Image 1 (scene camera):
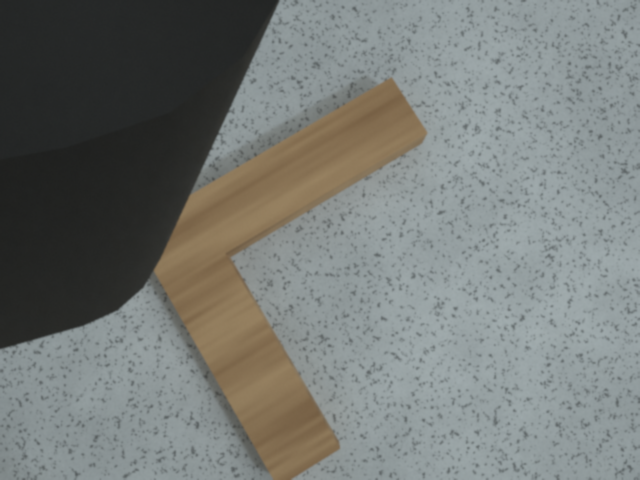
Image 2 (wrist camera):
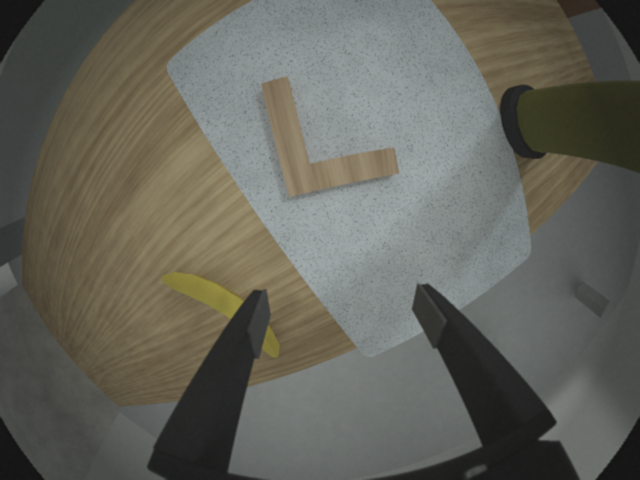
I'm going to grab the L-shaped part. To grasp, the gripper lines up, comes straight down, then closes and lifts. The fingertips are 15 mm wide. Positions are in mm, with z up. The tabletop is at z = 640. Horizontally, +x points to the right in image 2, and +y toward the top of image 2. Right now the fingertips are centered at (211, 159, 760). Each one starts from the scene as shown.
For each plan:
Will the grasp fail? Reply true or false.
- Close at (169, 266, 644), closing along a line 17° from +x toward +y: false
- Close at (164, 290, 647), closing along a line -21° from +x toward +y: true
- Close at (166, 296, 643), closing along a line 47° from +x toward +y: true
